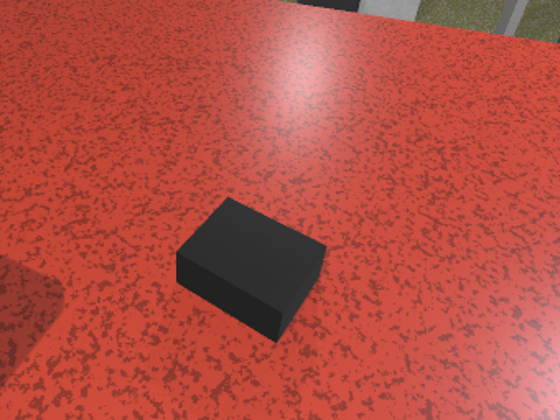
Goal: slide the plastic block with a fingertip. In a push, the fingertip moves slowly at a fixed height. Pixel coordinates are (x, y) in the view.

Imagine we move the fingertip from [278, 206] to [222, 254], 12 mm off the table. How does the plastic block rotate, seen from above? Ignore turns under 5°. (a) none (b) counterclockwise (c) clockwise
b
